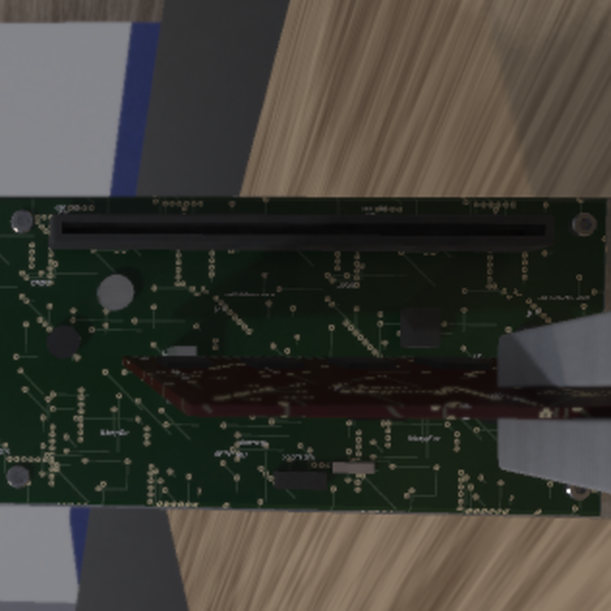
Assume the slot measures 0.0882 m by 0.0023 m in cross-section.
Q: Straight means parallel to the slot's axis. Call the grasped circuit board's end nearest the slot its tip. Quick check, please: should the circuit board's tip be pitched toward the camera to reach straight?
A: Yes

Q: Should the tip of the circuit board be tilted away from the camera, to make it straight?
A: No

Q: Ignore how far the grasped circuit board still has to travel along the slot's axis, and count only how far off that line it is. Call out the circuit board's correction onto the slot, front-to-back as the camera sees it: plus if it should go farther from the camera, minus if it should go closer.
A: -3.1 mm

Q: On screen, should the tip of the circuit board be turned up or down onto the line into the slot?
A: down

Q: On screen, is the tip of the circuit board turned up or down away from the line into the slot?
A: up

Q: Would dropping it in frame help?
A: No
